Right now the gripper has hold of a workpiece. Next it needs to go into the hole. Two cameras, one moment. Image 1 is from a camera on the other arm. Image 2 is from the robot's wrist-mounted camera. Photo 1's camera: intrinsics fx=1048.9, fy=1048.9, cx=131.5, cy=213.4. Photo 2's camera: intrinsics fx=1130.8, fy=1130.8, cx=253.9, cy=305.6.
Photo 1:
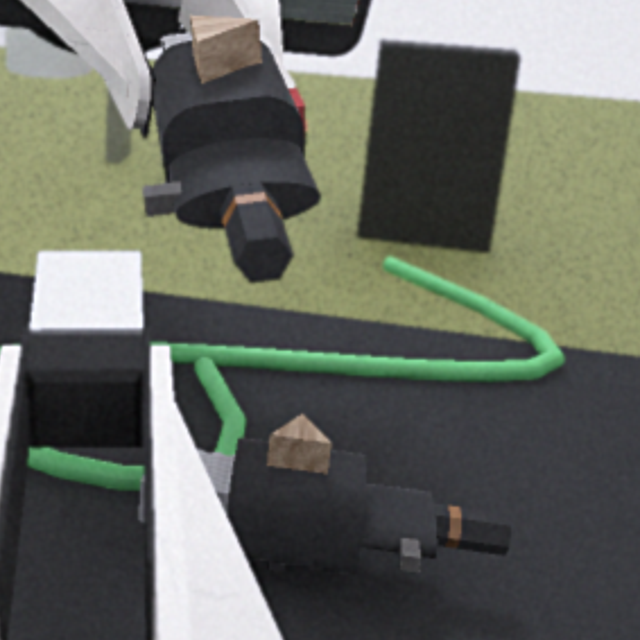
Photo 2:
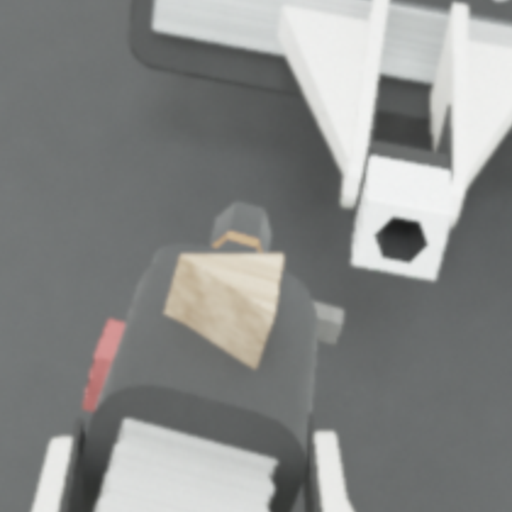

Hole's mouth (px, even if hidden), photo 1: (90, 287)
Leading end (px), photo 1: (264, 260)
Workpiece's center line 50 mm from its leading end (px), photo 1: (219, 107)
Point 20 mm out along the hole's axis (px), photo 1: (93, 206)
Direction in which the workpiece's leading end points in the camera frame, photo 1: [0.05, 0.50, -0.87]
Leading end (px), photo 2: (244, 225)
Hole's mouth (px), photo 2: (401, 239)
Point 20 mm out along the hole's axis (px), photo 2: (399, 305)
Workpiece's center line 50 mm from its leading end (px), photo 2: (197, 438)
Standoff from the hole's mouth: 5.5 mm
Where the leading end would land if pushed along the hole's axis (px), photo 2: (249, 209)
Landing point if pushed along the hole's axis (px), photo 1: (269, 284)

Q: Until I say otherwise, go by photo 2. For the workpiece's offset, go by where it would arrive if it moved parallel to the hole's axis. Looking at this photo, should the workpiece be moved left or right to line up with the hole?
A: It should be moved right.

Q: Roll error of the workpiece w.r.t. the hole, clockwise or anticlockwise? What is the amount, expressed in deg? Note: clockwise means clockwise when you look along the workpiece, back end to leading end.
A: Clockwise, 7°

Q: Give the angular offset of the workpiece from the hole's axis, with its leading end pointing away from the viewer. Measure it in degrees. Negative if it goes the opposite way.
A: -2

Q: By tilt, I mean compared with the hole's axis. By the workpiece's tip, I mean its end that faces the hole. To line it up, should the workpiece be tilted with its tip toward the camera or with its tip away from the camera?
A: Tilt it 2° with its tip away from the camera.

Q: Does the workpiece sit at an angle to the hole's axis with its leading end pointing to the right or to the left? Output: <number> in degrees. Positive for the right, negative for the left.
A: -2

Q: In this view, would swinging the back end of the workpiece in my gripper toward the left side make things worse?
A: No

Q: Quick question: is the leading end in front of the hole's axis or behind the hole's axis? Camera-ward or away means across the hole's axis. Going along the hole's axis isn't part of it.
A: In front

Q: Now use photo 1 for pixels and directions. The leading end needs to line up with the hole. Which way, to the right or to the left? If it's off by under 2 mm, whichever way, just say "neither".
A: Left
